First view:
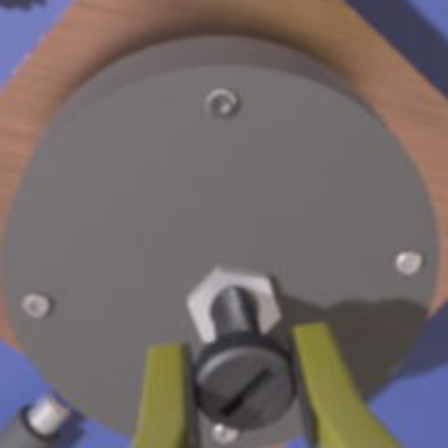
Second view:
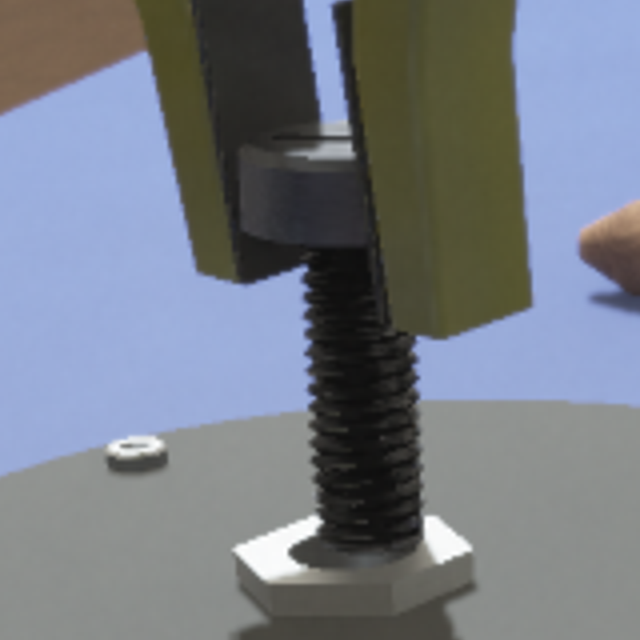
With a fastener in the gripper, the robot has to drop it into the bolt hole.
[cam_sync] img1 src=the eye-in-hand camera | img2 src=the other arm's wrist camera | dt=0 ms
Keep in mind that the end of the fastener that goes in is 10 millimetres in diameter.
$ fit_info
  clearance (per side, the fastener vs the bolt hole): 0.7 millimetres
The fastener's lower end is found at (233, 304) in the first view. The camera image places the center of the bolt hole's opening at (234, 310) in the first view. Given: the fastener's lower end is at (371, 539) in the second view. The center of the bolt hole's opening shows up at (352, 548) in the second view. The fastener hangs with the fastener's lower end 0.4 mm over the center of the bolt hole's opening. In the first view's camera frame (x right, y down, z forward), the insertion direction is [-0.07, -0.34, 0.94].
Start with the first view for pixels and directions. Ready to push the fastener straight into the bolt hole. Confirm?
Not yet. Tilt the fastener's rear end 3 deg to the far side, pivoting on its tip. Shift the fastener 2.0 mm to the far side. Then slide it straight in.
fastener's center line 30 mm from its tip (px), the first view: (244, 378)
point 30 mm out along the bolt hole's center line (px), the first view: (246, 391)
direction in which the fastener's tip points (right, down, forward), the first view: [-0.06, -0.29, 0.95]
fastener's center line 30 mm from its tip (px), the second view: (353, 198)
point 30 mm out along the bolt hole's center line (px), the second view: (322, 209)
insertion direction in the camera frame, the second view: [0.03, 0.91, 0.42]
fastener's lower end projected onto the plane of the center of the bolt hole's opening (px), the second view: (371, 542)
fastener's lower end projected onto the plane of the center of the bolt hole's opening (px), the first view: (233, 303)
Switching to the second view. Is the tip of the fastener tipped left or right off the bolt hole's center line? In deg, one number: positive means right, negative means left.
-2
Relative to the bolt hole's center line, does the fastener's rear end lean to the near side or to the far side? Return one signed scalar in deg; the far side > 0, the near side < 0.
2
